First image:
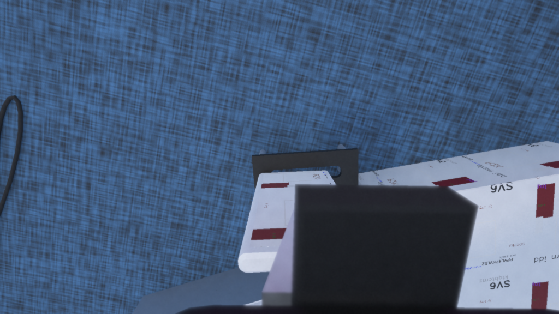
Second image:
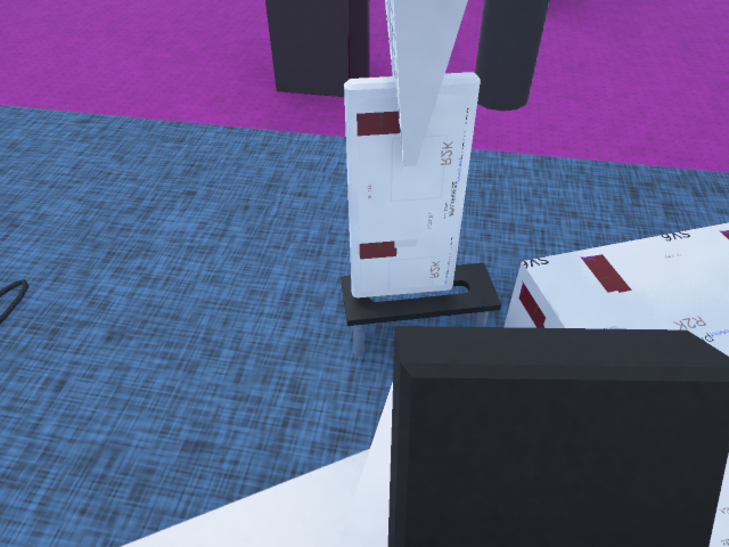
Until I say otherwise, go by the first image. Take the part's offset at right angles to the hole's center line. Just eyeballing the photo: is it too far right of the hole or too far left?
It's too far left.
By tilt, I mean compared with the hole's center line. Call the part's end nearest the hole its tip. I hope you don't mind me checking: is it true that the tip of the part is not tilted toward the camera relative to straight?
Yes
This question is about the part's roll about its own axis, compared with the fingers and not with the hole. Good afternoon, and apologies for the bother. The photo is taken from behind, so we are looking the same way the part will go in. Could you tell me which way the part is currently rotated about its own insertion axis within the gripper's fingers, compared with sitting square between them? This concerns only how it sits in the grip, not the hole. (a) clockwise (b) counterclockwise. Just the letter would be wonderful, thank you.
b
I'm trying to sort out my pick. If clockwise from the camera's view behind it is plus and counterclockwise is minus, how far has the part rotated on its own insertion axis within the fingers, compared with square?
-3°
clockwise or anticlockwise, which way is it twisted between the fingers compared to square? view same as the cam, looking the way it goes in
anticlockwise
